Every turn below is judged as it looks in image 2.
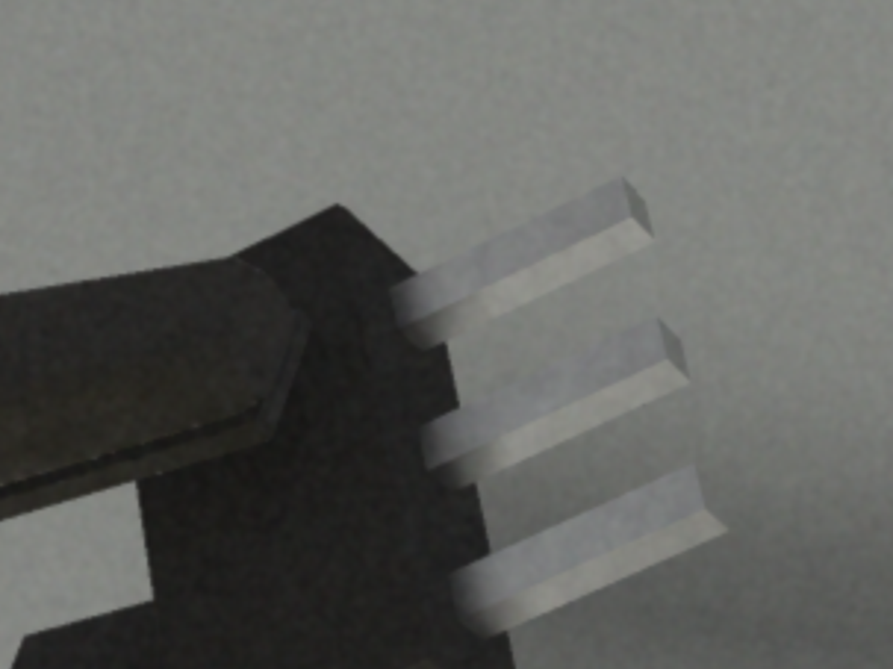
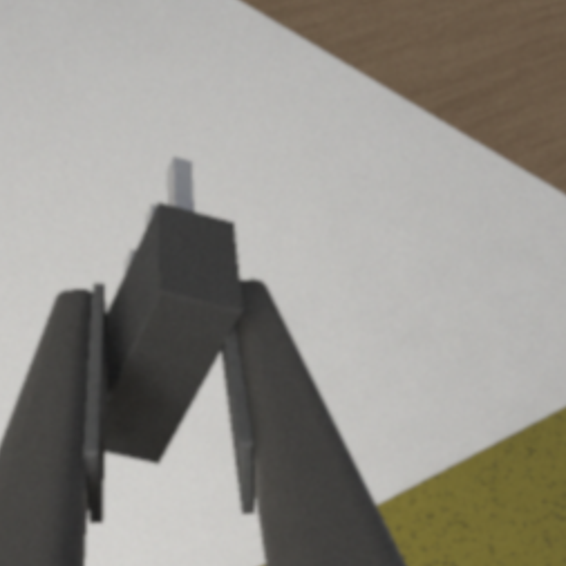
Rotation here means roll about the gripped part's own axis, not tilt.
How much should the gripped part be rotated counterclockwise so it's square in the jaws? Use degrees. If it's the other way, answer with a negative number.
+22

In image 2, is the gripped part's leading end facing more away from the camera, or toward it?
away

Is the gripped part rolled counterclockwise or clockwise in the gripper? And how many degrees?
22 degrees clockwise
